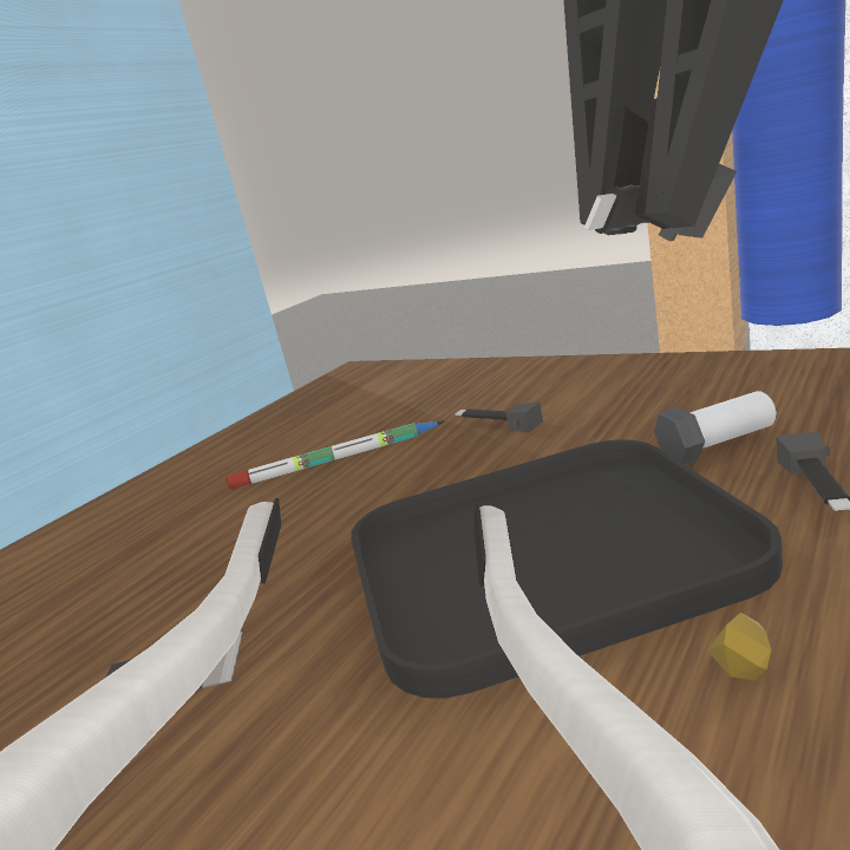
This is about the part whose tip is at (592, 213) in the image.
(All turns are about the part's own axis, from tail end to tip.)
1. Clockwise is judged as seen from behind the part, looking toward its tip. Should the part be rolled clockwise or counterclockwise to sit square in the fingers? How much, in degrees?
clockwise, 31.1°
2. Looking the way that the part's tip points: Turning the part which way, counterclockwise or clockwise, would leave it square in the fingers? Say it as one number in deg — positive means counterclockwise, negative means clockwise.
-31.1
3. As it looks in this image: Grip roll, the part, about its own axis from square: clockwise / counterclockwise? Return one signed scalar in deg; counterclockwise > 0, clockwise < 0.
-31.1
